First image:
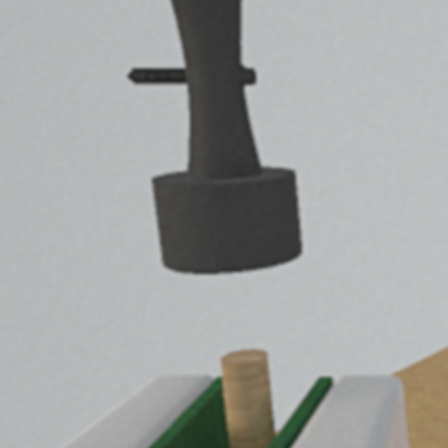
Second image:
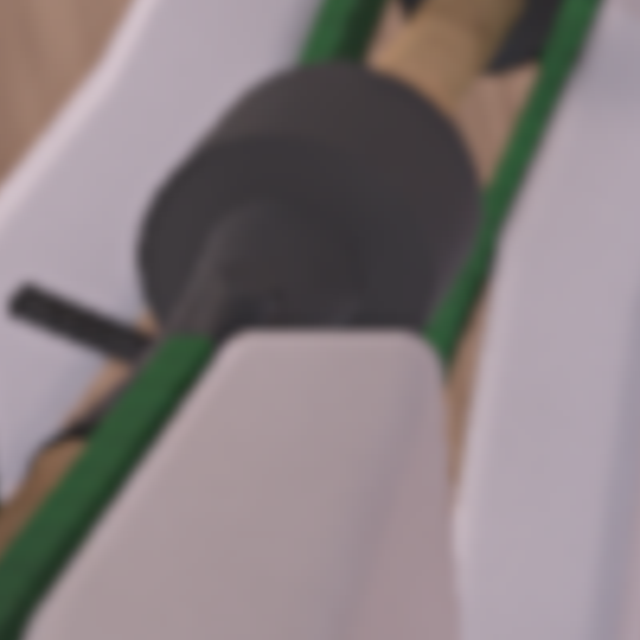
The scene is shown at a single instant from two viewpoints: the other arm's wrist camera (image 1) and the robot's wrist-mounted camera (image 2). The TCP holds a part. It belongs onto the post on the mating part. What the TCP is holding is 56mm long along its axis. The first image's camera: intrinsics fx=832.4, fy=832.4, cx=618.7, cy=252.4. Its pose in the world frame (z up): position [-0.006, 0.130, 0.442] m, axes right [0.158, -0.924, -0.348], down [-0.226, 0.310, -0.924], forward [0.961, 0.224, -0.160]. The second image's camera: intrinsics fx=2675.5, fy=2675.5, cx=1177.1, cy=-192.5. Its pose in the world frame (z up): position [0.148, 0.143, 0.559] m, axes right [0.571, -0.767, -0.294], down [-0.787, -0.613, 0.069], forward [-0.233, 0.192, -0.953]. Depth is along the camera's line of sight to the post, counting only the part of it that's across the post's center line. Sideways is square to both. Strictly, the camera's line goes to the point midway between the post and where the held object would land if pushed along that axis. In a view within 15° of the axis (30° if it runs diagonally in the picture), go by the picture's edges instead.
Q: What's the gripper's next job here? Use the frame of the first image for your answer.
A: It's lined up and straight, so push it straight on.
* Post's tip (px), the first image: (244, 356)
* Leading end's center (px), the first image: (235, 259)
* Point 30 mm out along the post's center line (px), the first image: (215, 91)
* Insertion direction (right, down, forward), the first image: [0.00, 0.97, 0.23]
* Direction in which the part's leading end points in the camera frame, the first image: [0.00, 0.97, 0.23]
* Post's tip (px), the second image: (405, 102)
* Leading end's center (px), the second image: (345, 189)
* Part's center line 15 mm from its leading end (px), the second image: (245, 325)
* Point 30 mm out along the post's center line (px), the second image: (216, 361)
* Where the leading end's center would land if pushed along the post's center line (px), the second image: (408, 102)
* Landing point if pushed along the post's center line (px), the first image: (245, 356)
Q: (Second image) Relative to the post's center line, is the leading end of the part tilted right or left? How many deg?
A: 0°
